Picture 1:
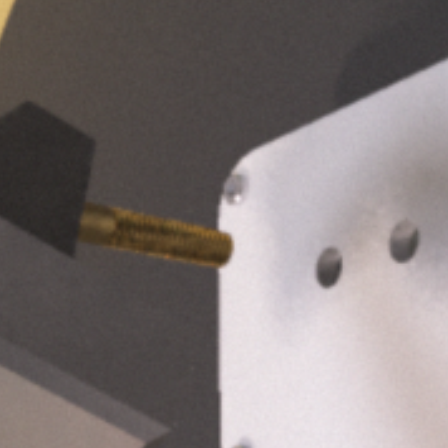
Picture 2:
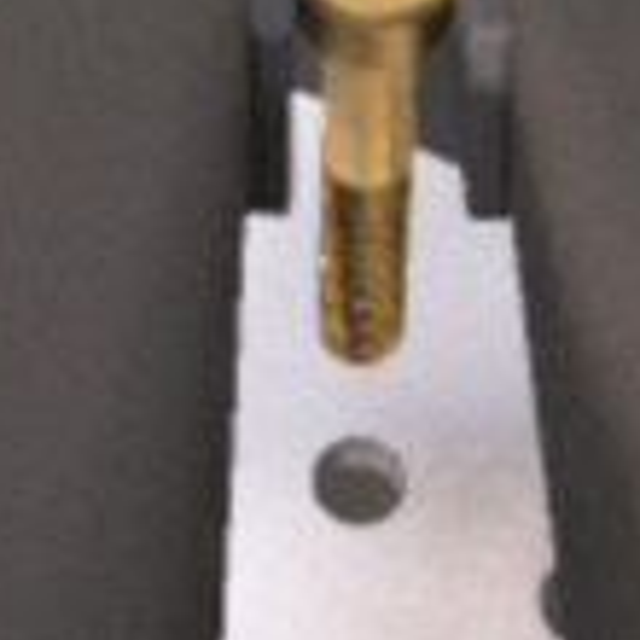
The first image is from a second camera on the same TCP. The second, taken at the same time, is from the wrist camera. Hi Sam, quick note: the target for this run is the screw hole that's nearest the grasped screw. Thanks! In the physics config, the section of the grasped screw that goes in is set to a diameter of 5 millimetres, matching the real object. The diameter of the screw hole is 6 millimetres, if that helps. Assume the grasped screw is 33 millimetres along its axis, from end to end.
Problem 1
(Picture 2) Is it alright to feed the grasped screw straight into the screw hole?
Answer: Yes. It's lined up and straight, so push it straight in.
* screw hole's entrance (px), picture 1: (329, 267)
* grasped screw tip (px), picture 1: (223, 250)
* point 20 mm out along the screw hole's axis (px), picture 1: (210, 247)
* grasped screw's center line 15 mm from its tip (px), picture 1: (121, 229)
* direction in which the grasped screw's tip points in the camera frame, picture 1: [0.68, 0.20, 0.70]
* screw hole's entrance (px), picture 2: (358, 480)
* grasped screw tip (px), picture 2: (360, 329)
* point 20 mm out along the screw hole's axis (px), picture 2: (363, 310)
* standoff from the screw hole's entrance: 17.9 mm
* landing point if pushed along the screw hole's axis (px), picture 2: (356, 480)
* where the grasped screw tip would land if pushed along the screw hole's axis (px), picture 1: (328, 268)
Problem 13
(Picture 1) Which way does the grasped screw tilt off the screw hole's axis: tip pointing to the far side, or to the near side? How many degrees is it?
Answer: near side, 0.9 degrees
